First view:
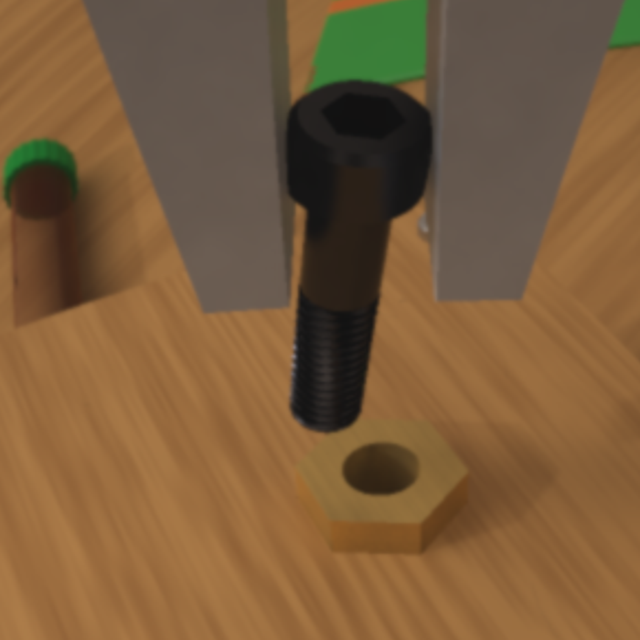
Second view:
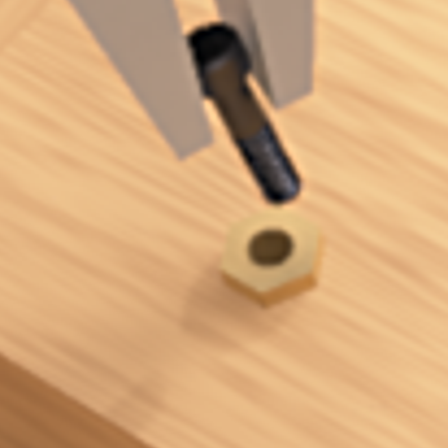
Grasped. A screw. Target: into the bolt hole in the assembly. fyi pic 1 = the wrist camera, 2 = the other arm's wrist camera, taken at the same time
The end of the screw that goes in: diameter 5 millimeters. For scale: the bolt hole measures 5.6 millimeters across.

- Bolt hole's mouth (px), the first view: (381, 468)
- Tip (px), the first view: (325, 406)
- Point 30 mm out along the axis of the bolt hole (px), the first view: (374, 82)
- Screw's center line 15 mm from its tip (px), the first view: (345, 240)
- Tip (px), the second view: (283, 190)
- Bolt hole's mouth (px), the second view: (270, 247)
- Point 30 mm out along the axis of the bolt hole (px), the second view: (221, 81)
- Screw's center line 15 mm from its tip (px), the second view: (235, 101)
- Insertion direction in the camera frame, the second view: [0.13, 0.63, 0.77]
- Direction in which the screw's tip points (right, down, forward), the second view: [0.32, 0.67, 0.67]
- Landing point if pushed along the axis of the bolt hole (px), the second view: (294, 227)
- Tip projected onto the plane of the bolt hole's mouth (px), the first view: (330, 480)
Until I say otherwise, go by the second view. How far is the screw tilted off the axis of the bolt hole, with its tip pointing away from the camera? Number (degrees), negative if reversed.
-8
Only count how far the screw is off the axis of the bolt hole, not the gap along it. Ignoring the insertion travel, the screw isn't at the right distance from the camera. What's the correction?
Bring it closer to the camera.
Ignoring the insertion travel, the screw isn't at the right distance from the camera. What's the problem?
It's too far from the camera.
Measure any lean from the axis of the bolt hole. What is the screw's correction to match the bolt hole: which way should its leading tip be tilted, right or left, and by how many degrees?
Left, 9 degrees
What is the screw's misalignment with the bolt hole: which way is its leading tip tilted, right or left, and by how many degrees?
Right, 9 degrees
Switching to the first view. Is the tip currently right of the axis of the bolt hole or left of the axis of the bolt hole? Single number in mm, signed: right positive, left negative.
-4
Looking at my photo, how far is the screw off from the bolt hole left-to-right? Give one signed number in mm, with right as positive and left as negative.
-4 mm
